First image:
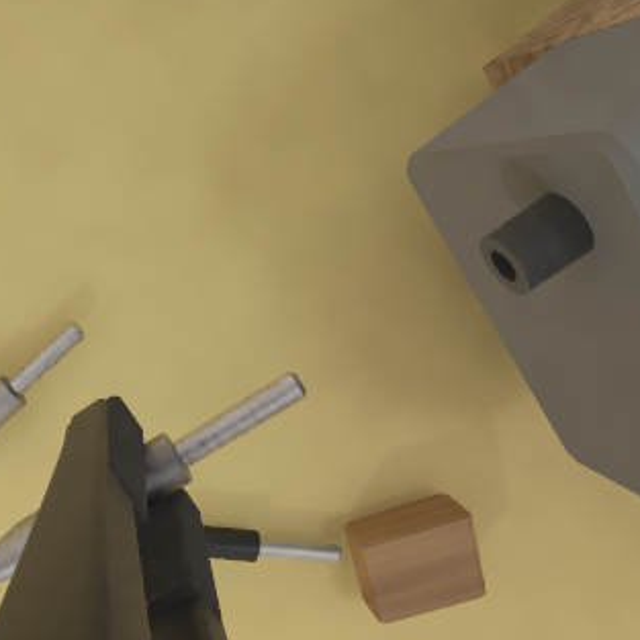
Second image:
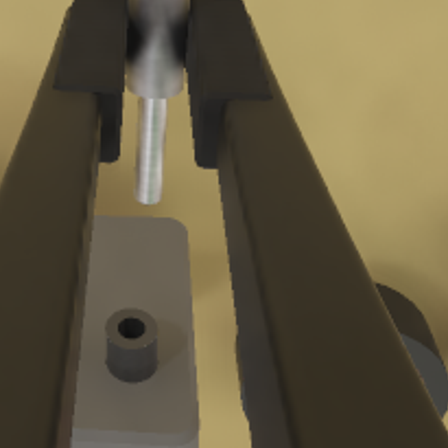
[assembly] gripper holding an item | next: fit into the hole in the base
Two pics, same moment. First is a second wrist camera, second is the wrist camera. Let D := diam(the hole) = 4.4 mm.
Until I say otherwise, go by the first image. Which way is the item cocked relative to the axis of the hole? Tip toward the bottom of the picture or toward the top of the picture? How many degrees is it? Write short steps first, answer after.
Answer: Tip at (300, 382)
30 mm back along its center line: (103, 501)
If it were straight, that would be at (109, 514)
The difference has a component of 14.6 px toward the top of the picture
At about 7.22 px/mm, that's 14.6 / 7.22 = 2.0 mm
Its back end leans asin(2.0 / 30) = 4° that way, so its tip points toward the bottom of the picture
So: 4 deg down
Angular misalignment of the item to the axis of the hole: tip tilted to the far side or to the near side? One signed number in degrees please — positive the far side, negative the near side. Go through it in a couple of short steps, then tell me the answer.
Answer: Tip at (300, 382)
30 mm back along its center line: (103, 501)
If it were straight, that would be at (109, 514)
The difference has a component of 1.9 px to the far side
At about 1.59 px/mm, that's 1.9 / 1.59 = 1.2 mm
Its back end leans asin(1.2 / 30) = 2° that way, so its tip points to the near side
So: -2
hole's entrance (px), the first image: (504, 266)
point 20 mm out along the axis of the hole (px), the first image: (350, 370)
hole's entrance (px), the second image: (131, 328)
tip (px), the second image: (147, 199)
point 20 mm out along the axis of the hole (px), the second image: (130, 229)
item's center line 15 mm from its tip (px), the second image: (153, 105)
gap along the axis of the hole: 25.5 mm
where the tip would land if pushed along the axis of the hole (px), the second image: (147, 329)
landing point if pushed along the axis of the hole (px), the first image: (494, 248)
